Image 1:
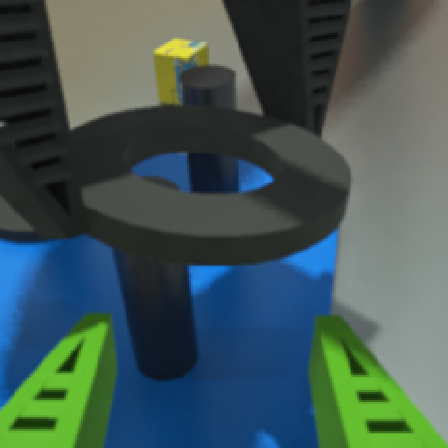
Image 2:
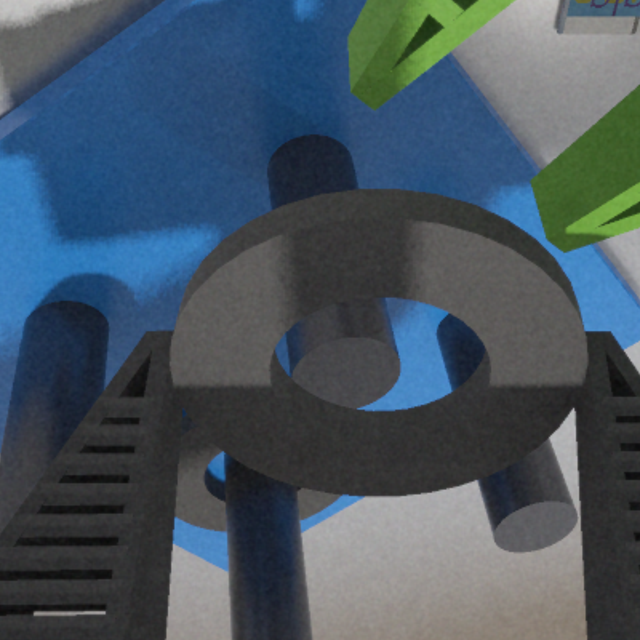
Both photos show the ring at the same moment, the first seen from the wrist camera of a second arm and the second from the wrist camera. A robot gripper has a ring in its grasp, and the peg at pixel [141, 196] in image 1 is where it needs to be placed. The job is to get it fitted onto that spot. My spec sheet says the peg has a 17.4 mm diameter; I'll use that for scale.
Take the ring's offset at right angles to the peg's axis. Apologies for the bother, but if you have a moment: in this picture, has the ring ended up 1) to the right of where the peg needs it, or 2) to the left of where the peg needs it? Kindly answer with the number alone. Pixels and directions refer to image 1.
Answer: 1

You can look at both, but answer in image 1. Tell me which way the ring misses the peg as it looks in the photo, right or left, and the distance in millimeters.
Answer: Right, 12 millimeters

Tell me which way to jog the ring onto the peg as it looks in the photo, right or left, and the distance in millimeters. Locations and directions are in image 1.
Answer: Left, 12 millimeters

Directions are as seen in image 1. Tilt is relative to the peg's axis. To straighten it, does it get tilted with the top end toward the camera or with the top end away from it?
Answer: Top toward

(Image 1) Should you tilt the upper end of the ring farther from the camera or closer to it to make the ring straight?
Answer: closer

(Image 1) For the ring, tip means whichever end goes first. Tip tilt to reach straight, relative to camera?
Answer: 6° away from the camera.

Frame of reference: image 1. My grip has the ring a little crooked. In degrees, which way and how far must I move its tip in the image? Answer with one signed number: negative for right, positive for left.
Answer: -8°

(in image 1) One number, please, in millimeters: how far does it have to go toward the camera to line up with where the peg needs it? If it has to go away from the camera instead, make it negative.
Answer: -22 mm

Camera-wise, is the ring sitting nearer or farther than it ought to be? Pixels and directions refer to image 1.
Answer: nearer

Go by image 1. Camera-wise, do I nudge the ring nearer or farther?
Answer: farther
